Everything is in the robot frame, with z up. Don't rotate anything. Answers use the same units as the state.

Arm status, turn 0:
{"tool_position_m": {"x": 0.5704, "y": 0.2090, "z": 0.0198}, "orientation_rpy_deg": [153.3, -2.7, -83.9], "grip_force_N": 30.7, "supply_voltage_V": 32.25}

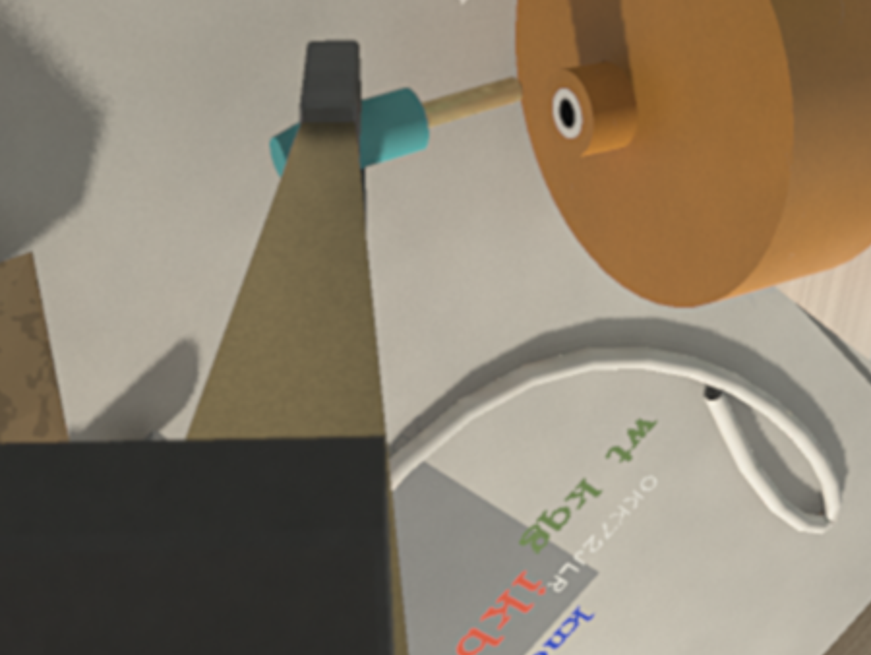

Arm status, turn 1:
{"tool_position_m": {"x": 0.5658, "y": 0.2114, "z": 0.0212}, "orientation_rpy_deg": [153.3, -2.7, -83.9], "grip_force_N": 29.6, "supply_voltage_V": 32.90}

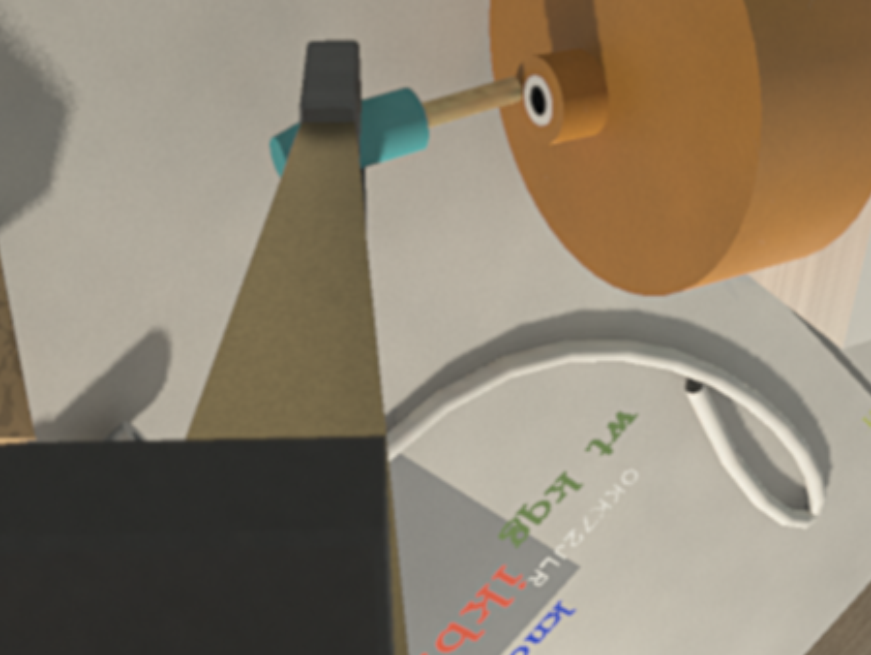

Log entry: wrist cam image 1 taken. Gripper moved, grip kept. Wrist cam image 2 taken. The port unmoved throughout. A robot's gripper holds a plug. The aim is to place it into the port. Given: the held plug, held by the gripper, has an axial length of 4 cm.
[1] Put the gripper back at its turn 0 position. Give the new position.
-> {"x": 0.5704, "y": 0.2090, "z": 0.0198}
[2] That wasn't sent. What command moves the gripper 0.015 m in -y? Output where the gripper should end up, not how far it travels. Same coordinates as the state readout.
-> {"x": 0.5658, "y": 0.1964, "z": 0.0212}
